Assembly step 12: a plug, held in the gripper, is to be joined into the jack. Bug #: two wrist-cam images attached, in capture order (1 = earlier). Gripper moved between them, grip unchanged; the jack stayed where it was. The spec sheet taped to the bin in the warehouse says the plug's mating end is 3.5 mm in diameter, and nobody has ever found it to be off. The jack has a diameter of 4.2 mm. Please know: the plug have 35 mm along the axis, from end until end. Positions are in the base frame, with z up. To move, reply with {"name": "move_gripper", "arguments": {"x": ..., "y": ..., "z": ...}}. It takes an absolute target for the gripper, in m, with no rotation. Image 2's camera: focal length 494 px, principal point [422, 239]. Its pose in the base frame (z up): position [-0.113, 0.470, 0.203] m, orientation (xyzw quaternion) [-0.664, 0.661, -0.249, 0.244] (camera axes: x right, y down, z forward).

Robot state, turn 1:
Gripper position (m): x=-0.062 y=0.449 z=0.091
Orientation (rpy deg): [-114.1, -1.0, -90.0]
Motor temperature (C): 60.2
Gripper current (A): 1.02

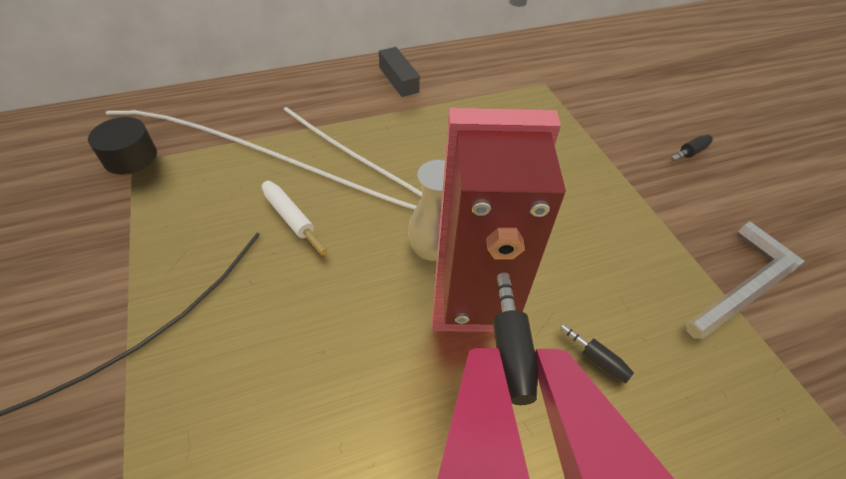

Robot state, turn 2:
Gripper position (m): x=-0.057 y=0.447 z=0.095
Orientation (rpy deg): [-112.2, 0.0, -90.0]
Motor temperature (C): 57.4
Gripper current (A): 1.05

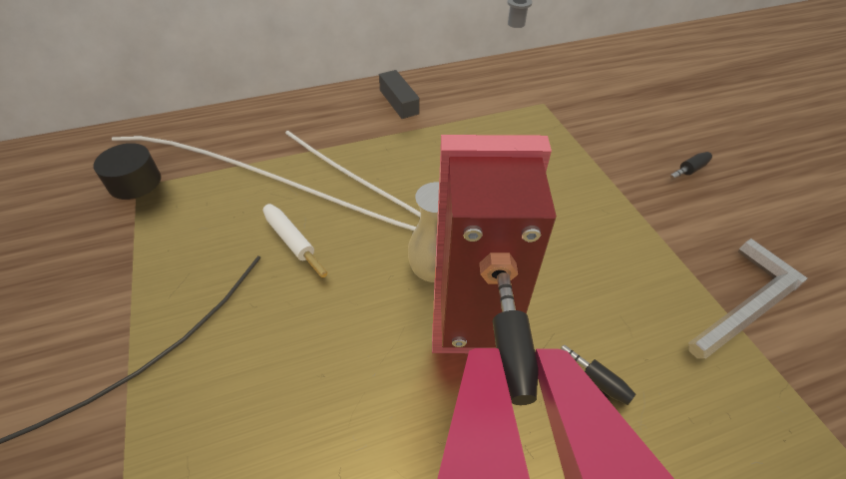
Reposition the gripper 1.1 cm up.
{"name": "move_gripper", "arguments": {"x": -0.057, "y": 0.447, "z": 0.106}}
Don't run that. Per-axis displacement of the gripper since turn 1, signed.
x=0.005 y=-0.002 z=0.004
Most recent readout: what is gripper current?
1.05 A
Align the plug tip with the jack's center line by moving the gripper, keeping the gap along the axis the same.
{"name": "move_gripper", "arguments": {"x": -0.057, "y": 0.448, "z": 0.095}}
